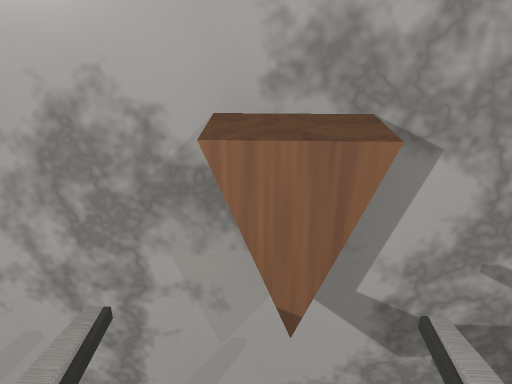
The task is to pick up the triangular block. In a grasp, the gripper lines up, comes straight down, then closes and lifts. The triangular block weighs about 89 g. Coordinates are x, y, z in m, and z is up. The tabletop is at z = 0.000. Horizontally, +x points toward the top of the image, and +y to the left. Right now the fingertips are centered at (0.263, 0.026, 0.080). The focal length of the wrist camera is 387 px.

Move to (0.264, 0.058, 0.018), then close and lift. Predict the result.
A finger hits the triangular block on the way in.

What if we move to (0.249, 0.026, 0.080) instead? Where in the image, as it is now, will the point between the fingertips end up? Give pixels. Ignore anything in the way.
(263, 349)

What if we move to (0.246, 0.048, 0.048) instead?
(212, 293)

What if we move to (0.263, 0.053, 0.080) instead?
(178, 314)

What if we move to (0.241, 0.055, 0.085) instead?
(175, 377)

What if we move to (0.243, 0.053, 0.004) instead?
(214, 243)

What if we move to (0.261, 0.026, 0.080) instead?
(262, 321)
